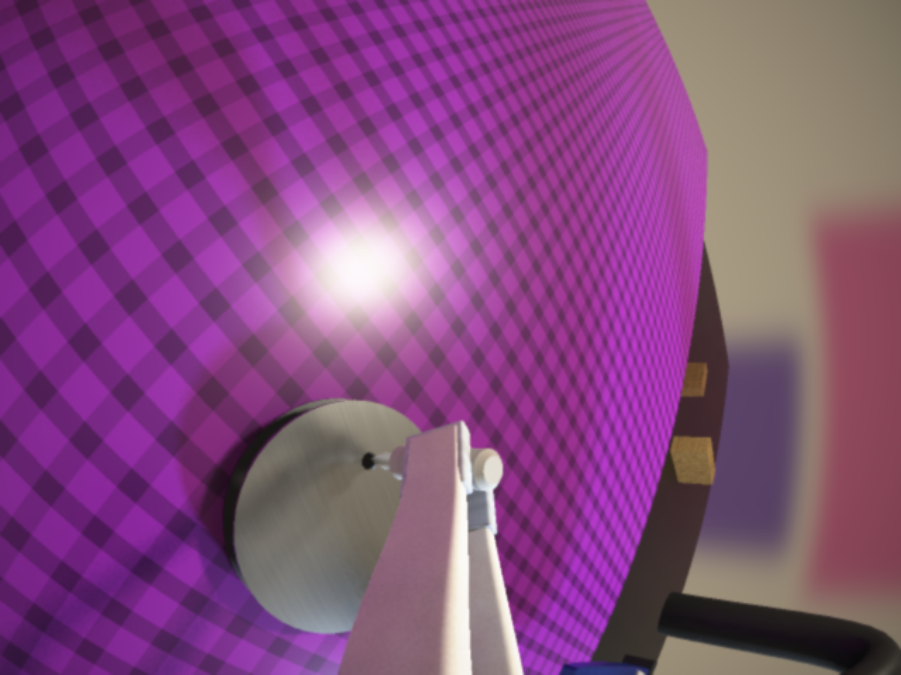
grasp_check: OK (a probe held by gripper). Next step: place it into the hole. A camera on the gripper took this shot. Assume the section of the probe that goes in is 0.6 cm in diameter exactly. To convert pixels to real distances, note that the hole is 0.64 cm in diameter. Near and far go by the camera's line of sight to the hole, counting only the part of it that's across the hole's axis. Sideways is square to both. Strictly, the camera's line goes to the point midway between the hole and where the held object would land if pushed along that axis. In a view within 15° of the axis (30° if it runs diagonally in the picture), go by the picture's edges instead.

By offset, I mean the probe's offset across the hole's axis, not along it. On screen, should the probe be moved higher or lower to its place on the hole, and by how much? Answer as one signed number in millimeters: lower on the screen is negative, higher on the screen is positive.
-1 mm
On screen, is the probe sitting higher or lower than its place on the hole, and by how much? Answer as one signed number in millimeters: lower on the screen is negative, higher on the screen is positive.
+1 mm
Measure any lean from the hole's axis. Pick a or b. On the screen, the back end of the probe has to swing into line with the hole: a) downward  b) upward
a
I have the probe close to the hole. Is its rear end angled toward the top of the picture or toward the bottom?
Top
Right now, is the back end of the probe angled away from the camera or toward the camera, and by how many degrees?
Toward the camera, 4 degrees
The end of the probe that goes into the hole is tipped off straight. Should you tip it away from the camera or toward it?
toward
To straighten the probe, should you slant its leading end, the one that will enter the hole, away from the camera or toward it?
toward
